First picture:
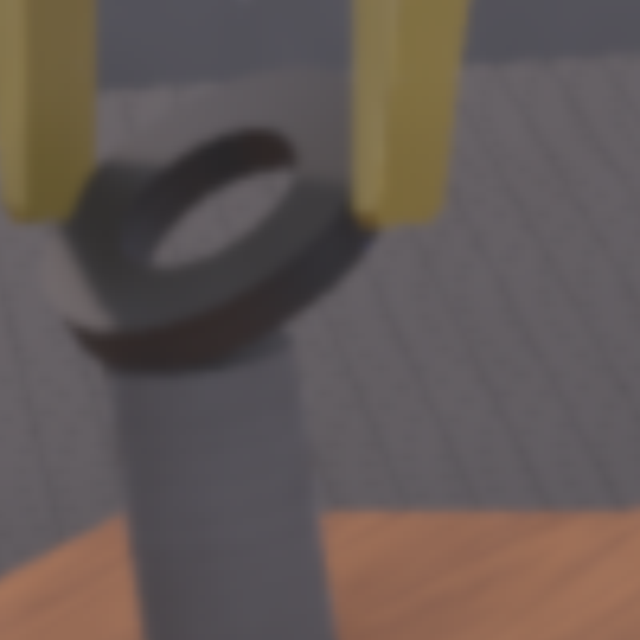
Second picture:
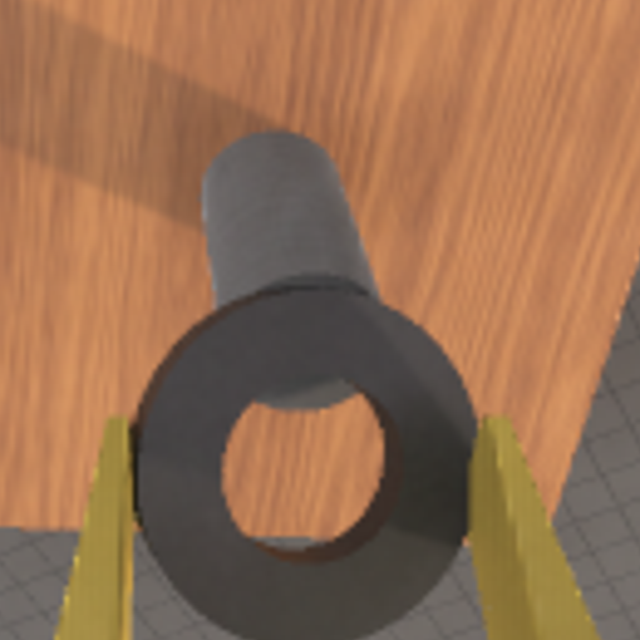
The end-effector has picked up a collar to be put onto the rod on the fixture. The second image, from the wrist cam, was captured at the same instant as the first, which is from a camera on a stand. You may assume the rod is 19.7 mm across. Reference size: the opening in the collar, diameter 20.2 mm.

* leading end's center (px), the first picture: (236, 239)
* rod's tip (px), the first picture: (198, 353)
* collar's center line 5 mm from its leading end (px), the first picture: (213, 204)
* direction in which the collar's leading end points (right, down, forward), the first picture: [0.41, 0.76, 0.50]
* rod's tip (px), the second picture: (306, 344)
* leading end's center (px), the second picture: (298, 457)
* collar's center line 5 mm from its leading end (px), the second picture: (311, 467)
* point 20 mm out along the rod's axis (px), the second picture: (334, 463)
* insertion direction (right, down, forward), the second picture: [-0.07, -0.50, 0.87]
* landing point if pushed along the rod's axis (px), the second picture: (286, 401)
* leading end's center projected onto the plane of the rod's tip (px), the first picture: (249, 332)

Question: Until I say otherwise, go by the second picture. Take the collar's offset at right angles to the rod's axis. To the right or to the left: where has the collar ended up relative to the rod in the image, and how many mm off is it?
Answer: To the left, 3.7 mm

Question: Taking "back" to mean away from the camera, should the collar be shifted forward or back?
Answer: forward

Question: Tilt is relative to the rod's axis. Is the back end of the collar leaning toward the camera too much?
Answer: Yes

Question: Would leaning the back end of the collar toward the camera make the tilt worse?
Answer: Yes

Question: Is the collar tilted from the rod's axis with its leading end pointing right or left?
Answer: left

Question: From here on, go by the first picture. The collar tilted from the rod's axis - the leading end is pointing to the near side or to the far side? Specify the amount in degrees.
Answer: far side, 23°
